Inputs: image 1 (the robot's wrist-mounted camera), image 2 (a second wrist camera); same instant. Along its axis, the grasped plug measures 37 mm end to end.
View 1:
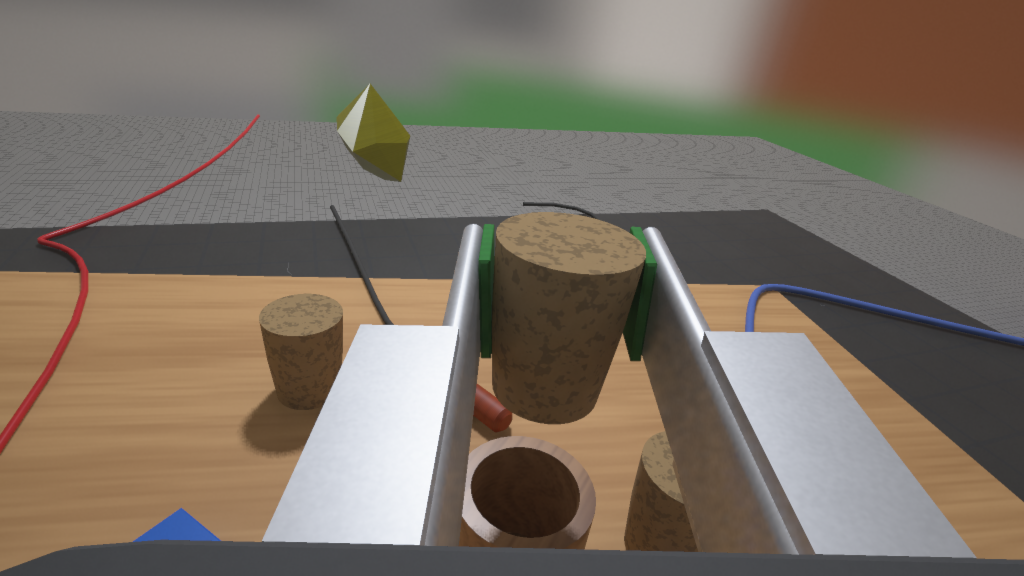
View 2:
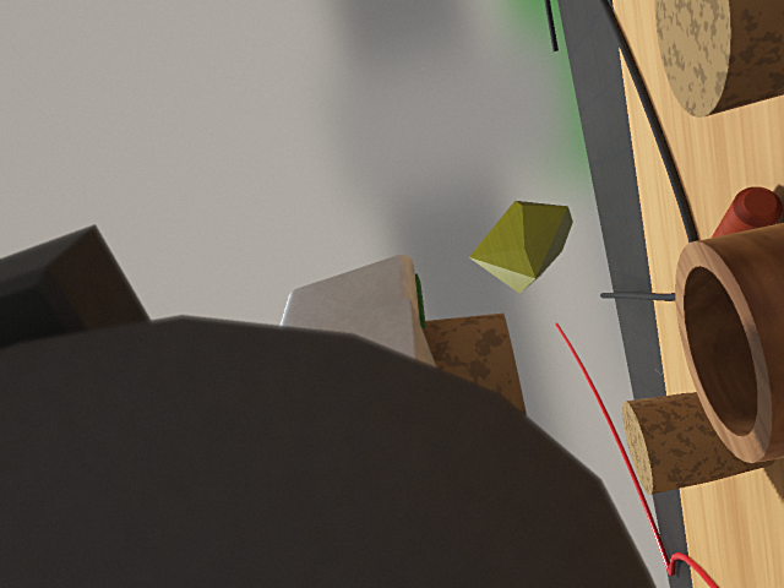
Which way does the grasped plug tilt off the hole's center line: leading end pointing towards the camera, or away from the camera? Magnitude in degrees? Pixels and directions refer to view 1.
towards, 1°
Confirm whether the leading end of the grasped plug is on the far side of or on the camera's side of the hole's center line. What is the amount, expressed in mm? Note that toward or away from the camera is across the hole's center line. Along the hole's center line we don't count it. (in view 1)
far side, 1.2 mm
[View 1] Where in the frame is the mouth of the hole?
(525, 488)
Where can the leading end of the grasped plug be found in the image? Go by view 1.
(544, 387)
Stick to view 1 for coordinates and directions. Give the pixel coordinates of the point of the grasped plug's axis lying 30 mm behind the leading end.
(565, 271)
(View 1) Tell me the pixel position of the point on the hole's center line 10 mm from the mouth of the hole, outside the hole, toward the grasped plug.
(530, 460)
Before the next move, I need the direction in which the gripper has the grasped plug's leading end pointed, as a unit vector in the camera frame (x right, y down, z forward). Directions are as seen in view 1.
[-0.11, 0.87, 0.47]
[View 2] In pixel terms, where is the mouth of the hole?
(716, 350)
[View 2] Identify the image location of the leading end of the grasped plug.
(517, 382)
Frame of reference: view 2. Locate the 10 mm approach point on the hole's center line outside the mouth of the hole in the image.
(654, 361)
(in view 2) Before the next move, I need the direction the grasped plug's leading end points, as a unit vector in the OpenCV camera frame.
[0.97, -0.20, -0.13]
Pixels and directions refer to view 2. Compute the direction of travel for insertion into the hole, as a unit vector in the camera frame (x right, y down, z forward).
[0.97, -0.20, -0.12]
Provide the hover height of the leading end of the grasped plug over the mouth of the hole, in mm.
32.7 mm
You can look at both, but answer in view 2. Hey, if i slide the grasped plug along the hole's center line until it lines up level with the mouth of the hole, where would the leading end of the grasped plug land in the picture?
(713, 344)
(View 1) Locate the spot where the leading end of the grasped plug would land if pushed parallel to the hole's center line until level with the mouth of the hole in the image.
(526, 484)
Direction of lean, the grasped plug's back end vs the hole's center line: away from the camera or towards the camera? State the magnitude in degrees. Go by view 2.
away, 1°
